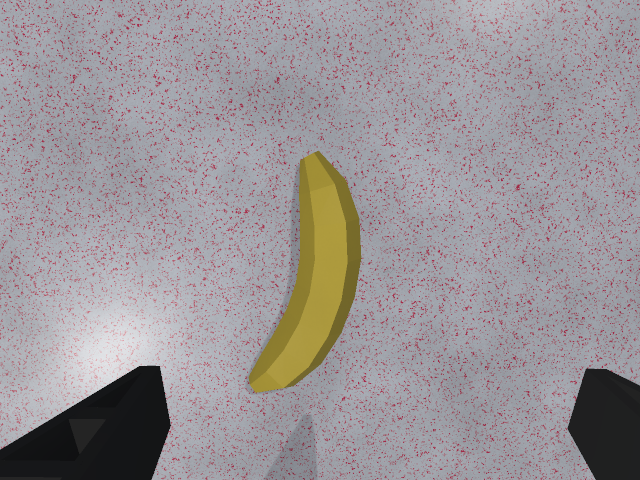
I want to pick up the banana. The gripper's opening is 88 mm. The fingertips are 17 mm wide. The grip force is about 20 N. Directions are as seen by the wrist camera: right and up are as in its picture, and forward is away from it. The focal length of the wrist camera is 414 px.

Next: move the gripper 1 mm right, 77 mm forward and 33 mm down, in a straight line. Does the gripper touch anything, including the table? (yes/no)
no
